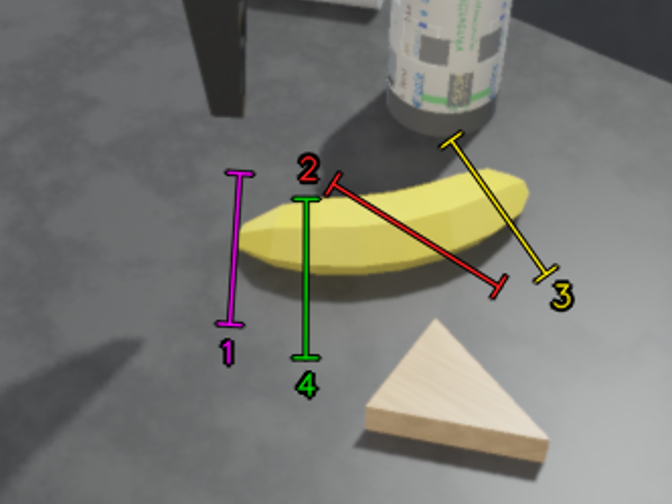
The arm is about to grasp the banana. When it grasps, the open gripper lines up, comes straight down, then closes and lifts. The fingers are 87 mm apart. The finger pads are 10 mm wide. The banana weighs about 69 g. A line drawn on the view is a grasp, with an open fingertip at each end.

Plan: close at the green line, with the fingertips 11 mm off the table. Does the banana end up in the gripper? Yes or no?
Yes
